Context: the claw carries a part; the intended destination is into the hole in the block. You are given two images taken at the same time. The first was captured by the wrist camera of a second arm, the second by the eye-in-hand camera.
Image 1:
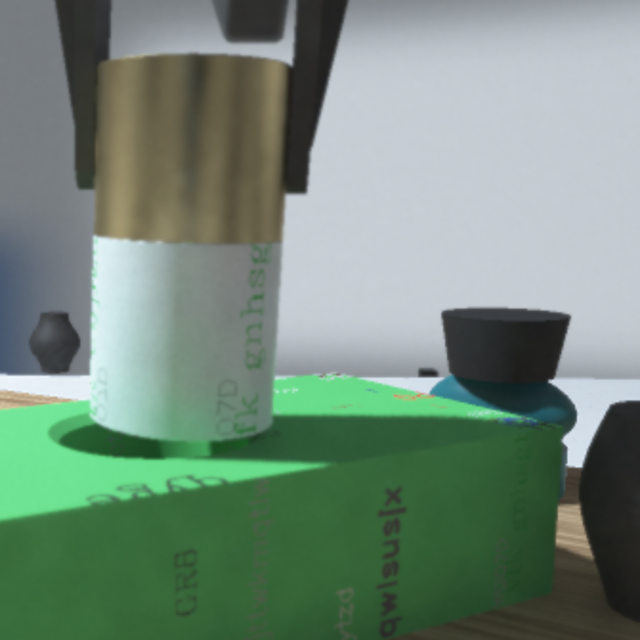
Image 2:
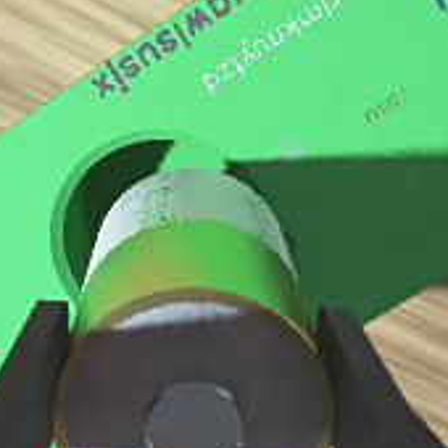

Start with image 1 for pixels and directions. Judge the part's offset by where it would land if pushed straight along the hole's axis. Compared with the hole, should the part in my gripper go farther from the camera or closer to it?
It should go farther from the camera.
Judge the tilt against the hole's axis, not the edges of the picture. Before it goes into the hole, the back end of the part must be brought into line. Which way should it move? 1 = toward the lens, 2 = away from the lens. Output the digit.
2
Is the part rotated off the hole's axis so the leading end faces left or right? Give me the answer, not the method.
left
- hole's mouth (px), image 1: (152, 430)
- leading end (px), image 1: (180, 416)
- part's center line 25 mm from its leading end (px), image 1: (185, 279)
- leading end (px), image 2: (191, 261)
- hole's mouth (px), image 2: (161, 241)
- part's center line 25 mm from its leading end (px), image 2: (192, 312)
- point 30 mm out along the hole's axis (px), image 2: (148, 296)
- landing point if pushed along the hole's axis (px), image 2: (191, 255)
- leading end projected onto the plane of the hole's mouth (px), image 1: (180, 434)
